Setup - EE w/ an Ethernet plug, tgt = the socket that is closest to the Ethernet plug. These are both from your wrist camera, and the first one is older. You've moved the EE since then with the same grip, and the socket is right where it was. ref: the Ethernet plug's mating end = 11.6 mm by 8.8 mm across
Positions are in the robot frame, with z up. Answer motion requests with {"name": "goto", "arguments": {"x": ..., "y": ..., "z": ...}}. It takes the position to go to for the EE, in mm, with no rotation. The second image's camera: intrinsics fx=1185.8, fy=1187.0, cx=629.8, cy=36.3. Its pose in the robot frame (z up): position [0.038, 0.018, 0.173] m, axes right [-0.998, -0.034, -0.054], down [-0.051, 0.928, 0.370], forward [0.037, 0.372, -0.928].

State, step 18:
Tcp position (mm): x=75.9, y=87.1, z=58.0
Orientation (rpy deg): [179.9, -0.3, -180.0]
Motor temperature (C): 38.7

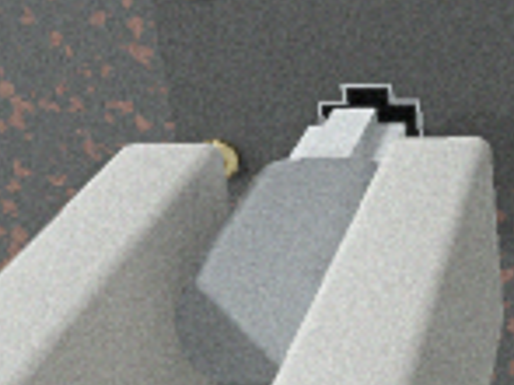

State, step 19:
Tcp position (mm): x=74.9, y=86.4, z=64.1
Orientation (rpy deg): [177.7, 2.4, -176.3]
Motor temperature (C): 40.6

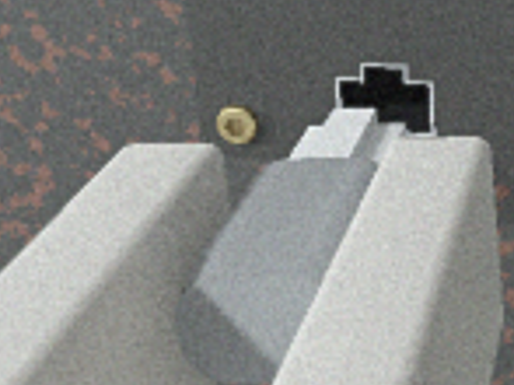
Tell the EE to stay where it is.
{"name": "goto", "arguments": {"x": 74.9, "y": 86.4, "z": 64.1}}
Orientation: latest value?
[177.7, 2.4, -176.3]
